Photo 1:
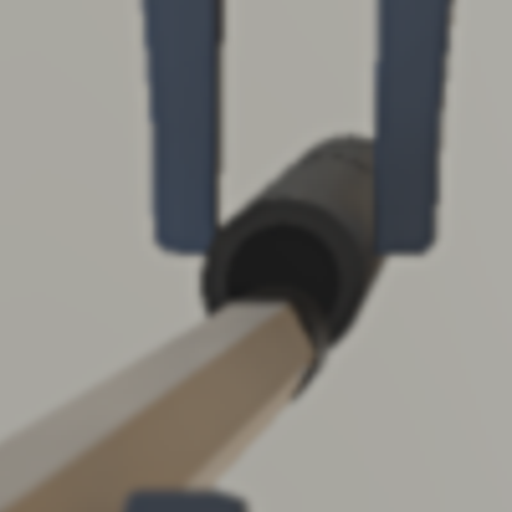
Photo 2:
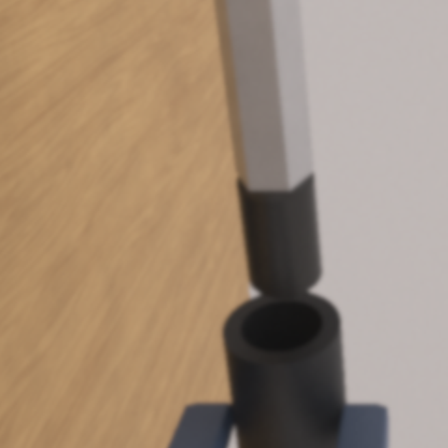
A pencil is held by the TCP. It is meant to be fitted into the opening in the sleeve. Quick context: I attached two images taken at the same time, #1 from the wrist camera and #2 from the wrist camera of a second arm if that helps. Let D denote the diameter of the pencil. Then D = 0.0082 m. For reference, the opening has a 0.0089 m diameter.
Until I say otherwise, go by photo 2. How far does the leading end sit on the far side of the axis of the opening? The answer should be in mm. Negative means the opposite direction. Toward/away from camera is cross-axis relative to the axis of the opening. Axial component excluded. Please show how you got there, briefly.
Leading end at (286, 280), opening at (282, 325)
Gap along the axis ≈ 3.0 mm
Pushed straight in, it lands at (288, 302)
Its miss has a component of 21.7 px away from the camera
Scale that way ≈ 5.58 px/mm
Offset = 21.7 / 5.58 = 3.9 mm
Final answer: +3.9
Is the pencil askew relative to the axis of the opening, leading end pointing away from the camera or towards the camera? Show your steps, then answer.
Leading end at (286, 280)
30 mm back along its center line: (260, 38)
If it were straight, that would be at (262, 31)
The difference has a component of 6.6 px towards the camera
At about 4.08 px/mm, that's 6.6 / 4.08 = 1.6 mm
Its back end leans asin(1.6 / 30) = 3° that way, so its leading end points away from the camera
Final answer: away
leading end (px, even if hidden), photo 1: (277, 339)
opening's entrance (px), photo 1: (283, 282)
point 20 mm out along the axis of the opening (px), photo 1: (258, 313)
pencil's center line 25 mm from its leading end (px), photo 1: (243, 367)
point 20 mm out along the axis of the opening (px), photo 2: (266, 166)
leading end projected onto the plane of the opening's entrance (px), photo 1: (281, 334)
